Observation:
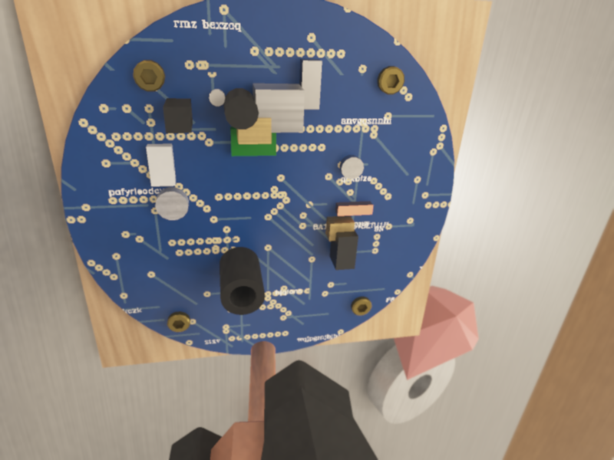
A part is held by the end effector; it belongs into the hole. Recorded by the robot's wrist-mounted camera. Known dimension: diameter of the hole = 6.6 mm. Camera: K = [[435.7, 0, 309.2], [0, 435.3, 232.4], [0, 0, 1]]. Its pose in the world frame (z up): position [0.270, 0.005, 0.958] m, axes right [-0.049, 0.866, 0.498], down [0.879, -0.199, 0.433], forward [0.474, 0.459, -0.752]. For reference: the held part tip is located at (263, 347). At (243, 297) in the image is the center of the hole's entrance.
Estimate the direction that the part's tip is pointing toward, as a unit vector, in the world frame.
[-0.10, 0.42, -0.90]

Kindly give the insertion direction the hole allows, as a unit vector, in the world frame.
[0.00, 0.32, -0.95]

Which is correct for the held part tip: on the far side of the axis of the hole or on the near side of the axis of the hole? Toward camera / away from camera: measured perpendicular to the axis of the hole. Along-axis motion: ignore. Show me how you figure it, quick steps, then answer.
Tip at (263, 347), hole at (243, 297)
Gap along the axis ≈ 3.1 mm
Pushed straight in, it lands at (262, 339)
Its miss has a component of 44.1 px to the far side
Scale that way ≈ 2.97 px/mm
Offset = 44.1 / 2.97 = 14.8 mm
Answer: Far side

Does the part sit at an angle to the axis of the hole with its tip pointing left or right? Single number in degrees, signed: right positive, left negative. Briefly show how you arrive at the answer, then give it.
Tip at (263, 347)
20 mm back along its center line: (262, 415)
If it were straight, that would be at (272, 408)
The difference has a component of 10.9 px left
At about 4.46 px/mm, that's 10.9 / 4.46 = 2.4 mm
Its tail end leans asin(2.4 / 20) = 7° that way, so its tip points right
Answer: 7

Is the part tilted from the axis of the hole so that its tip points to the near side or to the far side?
Near side

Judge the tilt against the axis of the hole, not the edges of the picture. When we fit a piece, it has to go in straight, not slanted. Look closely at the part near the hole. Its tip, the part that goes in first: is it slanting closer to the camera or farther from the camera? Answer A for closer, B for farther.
A

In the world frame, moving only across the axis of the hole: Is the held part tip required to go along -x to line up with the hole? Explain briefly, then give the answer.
Move right ≈ -3.5 mm, along [-0.09, 0.94, 0.32]
Move to the far side ≈ -14.9 mm, along [1.00, 0.08, 0.03]
x: -3.5 × -0.09 + -14.9 × 1.0 = -14.6 mm
Answer: Yes

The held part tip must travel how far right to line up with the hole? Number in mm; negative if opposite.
-3.5

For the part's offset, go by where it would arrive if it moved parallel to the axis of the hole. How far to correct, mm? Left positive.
3.5 mm

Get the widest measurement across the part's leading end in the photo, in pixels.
18

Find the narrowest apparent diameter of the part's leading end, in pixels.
12

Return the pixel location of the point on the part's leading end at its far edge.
(264, 353)

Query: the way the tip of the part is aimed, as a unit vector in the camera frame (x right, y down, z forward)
[-0.08, -0.56, 0.82]

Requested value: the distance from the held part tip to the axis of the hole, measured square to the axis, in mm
15.3
